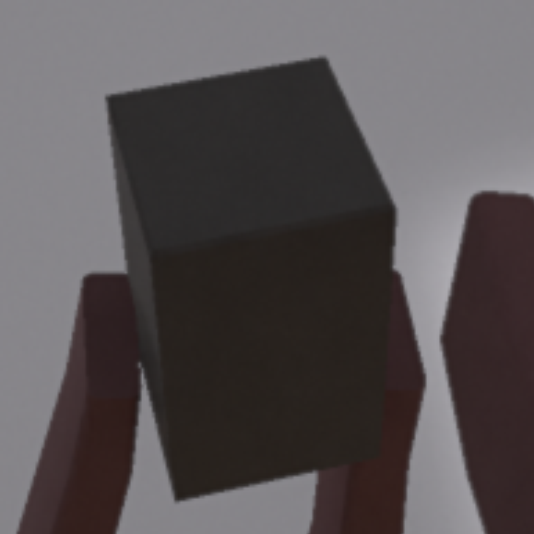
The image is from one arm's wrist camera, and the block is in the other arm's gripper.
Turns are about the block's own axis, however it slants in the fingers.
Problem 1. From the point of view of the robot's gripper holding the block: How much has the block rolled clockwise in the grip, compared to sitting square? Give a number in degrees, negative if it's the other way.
7.0

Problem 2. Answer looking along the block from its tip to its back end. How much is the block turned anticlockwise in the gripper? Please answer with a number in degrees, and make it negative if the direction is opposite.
7.0

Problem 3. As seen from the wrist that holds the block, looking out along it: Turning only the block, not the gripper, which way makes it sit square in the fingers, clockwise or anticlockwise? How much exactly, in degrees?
Anticlockwise, 7.0°
